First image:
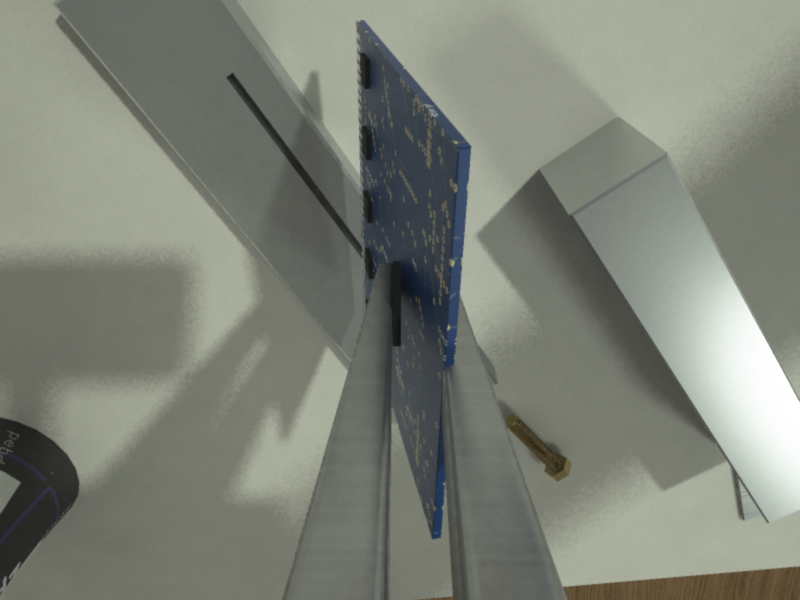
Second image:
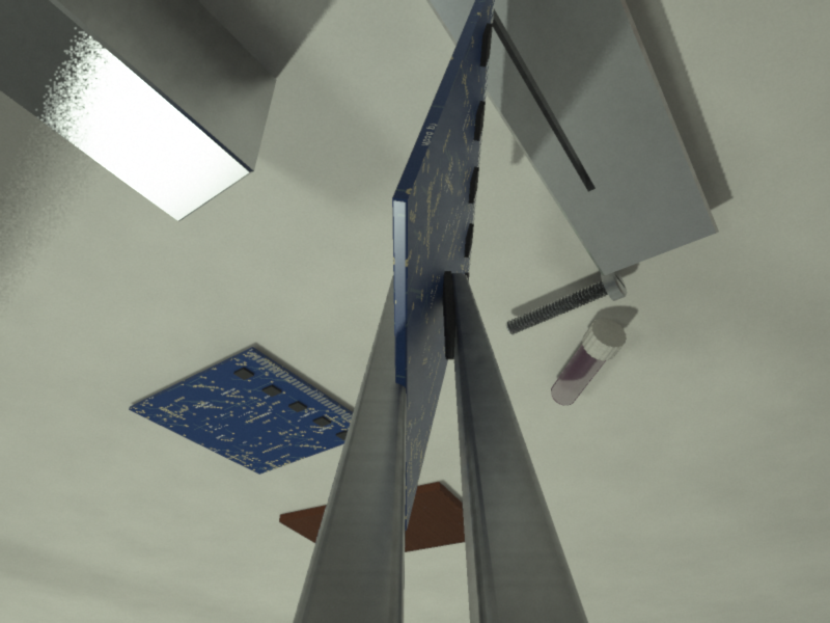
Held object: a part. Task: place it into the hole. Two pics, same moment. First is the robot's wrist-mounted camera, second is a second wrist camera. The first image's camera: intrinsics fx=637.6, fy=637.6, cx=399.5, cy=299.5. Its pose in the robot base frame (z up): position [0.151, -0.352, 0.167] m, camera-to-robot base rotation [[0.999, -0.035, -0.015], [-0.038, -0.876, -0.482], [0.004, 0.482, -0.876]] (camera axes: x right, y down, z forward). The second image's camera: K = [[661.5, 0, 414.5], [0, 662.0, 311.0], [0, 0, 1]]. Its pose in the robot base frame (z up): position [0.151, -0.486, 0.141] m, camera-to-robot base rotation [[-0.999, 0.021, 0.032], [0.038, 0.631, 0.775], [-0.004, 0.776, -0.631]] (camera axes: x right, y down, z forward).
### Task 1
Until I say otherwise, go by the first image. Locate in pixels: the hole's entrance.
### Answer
[321, 198]
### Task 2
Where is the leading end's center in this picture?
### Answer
[363, 185]
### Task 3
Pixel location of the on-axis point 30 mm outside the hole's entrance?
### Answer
[306, 247]
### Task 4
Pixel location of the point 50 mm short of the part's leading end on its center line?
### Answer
[415, 308]
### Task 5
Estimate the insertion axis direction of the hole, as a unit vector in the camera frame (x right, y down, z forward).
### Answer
[0.00, -0.48, 0.88]
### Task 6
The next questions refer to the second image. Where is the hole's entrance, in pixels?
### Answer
[530, 82]
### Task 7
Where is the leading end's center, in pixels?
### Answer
[477, 147]
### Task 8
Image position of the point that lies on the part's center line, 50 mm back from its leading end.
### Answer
[429, 312]
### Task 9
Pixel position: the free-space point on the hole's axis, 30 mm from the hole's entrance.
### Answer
[547, 172]
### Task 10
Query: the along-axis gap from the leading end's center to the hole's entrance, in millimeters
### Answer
12.5 mm
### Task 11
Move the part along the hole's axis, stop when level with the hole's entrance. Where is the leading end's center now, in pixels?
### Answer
[474, 113]
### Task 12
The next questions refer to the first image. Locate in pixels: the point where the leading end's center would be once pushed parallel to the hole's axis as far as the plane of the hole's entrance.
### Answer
[366, 168]
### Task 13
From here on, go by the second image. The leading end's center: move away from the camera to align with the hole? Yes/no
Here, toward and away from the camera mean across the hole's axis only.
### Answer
No
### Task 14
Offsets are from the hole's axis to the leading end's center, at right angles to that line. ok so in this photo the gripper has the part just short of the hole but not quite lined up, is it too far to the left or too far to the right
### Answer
too far to the left
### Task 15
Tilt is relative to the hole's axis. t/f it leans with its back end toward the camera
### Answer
true
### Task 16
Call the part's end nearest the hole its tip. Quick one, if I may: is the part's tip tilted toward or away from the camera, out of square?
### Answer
Away
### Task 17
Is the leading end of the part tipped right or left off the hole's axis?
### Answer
Right
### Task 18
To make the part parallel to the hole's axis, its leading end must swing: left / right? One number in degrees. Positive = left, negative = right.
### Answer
11
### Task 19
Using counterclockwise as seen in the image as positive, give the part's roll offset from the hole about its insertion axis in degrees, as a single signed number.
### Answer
-33
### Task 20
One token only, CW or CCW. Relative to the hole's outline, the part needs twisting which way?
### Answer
CCW
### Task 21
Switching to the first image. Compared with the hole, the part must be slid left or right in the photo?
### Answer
Left
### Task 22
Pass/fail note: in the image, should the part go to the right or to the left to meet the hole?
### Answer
To the left
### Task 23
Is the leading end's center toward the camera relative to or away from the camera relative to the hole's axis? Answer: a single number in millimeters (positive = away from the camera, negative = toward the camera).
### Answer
-10.3
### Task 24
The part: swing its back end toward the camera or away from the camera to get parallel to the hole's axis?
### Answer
Toward
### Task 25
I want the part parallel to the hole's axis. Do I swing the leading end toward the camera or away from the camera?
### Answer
Away
